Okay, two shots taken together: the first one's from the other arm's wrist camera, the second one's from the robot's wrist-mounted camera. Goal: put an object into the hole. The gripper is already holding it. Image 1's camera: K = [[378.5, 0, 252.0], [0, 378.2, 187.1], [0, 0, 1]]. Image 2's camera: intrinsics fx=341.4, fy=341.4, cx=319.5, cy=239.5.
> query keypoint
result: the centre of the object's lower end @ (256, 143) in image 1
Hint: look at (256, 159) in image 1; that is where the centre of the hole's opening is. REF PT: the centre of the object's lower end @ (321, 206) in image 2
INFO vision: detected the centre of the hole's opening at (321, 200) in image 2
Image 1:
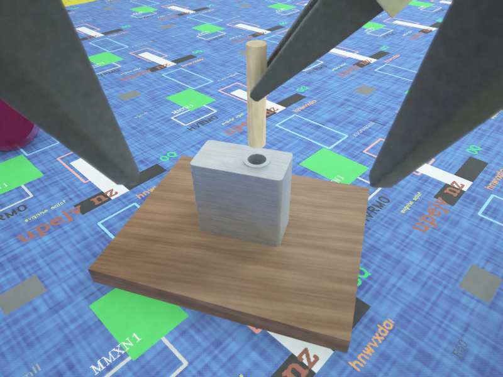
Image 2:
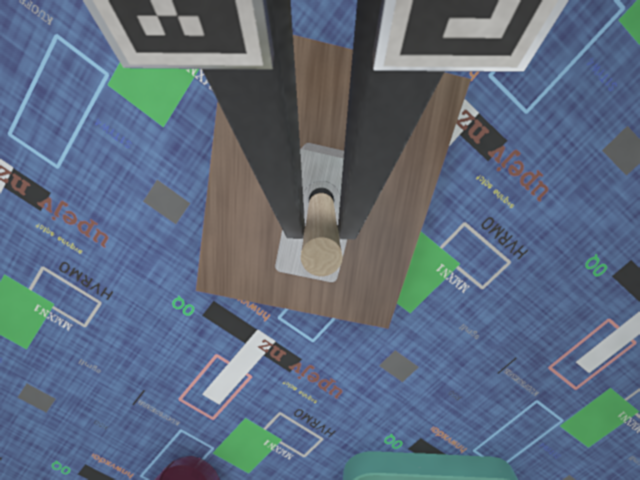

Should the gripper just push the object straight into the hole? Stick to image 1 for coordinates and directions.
Yes. It's lined up and straight, so push it straight in.
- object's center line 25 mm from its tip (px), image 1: (256, 105)
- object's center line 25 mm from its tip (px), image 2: (321, 222)
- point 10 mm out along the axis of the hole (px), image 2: (321, 205)
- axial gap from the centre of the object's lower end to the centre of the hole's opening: 1.1 cm
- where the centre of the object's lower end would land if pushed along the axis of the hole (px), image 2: (321, 200)
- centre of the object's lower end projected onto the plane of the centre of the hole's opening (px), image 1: (256, 159)
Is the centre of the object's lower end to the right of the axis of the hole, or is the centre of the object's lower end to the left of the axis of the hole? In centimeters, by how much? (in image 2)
0.0 cm
